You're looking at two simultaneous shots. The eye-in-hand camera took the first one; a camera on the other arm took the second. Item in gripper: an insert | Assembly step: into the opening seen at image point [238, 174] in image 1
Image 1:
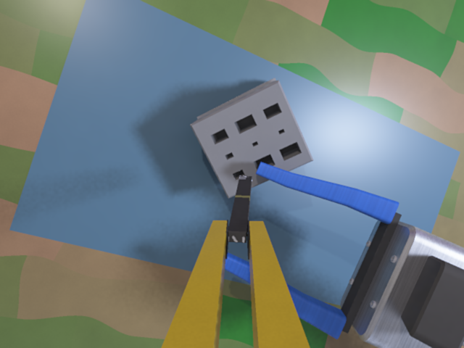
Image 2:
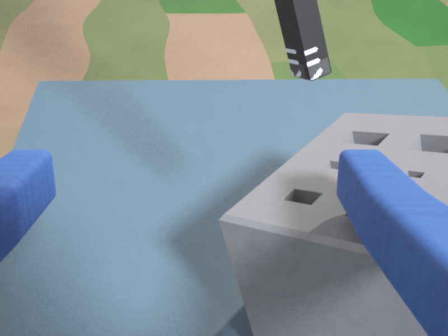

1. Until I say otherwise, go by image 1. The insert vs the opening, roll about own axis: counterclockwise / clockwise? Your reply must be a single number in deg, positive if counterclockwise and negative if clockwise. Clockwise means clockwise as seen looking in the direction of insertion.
-27
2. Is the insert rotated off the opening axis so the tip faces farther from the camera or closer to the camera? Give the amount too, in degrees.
closer, 1 degree
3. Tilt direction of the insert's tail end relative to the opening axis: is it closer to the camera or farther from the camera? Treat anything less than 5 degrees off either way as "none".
none
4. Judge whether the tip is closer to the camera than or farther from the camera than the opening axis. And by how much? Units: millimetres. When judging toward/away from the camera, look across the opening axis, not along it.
closer, 6.3 mm
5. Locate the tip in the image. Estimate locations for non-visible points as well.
[245, 179]
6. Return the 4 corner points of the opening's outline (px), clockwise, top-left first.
[232, 174], [242, 169], [245, 175], [235, 180]
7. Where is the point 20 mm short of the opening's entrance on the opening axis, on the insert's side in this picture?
[238, 182]
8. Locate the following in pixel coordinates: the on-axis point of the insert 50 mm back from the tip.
[241, 207]
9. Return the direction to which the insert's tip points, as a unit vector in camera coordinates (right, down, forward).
[0.09, -0.29, 0.95]
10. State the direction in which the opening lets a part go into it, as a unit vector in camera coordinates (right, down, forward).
[0.05, -0.28, 0.96]
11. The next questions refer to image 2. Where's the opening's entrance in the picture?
[302, 196]
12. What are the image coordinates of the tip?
[311, 75]
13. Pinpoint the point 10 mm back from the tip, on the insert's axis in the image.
[302, 31]
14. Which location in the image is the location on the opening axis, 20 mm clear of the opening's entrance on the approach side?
[286, 125]
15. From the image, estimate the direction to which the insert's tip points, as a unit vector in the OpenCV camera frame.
[0.27, 0.88, 0.39]
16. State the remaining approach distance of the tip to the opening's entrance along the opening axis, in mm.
31.4 mm
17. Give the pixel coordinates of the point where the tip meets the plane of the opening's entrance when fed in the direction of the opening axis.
[334, 195]
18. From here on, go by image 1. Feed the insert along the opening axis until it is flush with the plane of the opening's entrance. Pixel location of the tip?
[246, 167]
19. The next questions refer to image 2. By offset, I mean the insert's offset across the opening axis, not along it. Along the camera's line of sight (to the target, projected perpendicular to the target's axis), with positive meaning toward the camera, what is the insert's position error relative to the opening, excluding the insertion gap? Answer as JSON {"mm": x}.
{"mm": 2.4}
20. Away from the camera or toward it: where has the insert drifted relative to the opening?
Toward it
